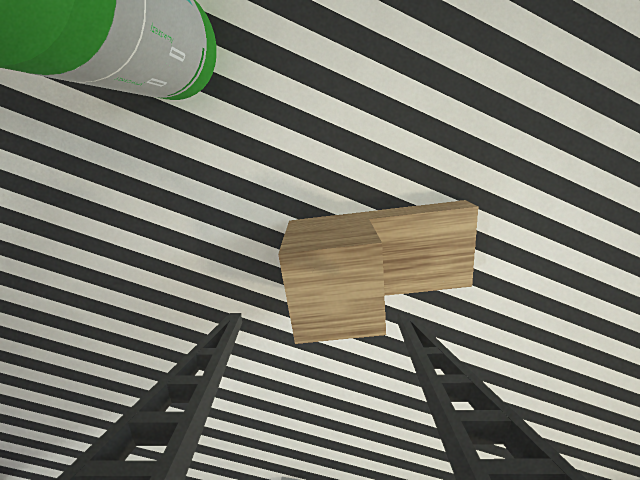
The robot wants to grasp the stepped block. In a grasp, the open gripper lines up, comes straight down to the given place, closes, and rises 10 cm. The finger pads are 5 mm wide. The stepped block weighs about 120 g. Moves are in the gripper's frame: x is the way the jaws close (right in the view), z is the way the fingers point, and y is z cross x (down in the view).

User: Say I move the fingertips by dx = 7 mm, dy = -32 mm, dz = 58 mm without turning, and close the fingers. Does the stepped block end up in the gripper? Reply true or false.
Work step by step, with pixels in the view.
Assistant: Open fingertips: [274, 207] and [389, 207]
Their height above the table: 20 mm
Way in: clear.
Between the pads: nothing. They close 6 mm to the side of it.
Answer: false
